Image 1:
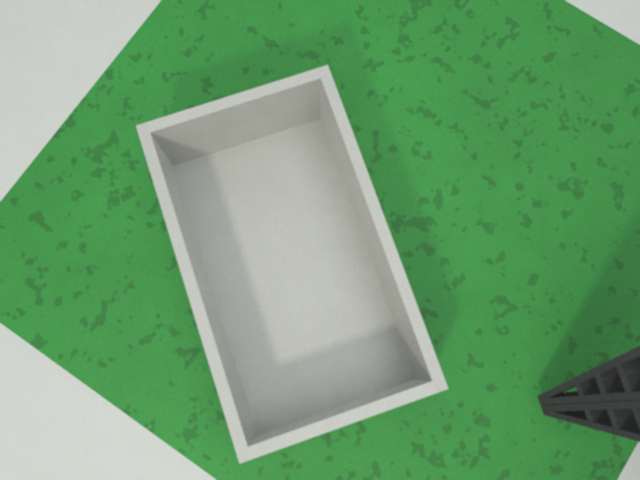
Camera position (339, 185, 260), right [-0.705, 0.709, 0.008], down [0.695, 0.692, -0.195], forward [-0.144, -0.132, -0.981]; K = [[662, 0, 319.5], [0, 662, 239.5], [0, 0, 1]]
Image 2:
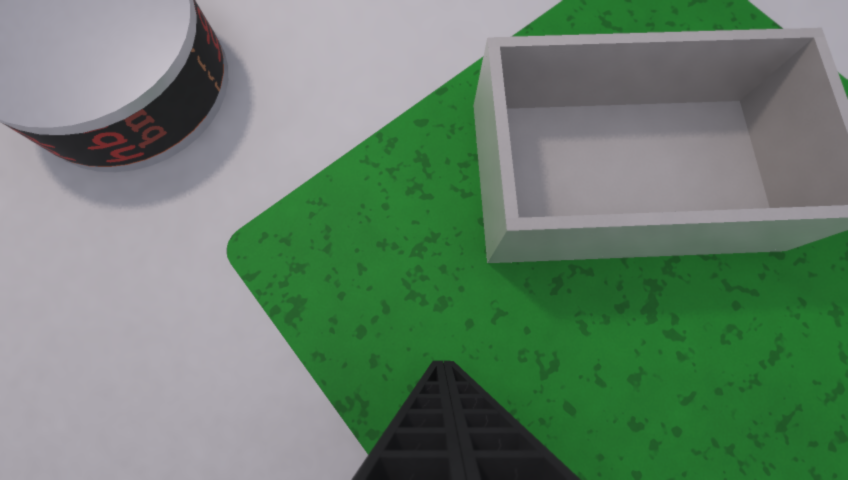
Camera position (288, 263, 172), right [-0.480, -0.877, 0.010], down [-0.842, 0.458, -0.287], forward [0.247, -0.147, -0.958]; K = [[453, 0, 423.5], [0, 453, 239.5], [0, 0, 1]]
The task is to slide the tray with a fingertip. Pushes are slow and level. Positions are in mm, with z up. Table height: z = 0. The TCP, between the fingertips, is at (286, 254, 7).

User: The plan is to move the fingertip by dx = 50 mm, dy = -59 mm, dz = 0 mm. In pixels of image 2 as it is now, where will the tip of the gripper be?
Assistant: (510, 179)

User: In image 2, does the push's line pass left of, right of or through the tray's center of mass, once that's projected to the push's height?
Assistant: Left of it

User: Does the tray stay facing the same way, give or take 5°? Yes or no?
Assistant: No

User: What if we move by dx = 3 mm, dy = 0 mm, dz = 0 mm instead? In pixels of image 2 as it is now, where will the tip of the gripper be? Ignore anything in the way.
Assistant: (438, 359)

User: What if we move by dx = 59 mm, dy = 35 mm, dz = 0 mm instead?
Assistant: (282, 271)
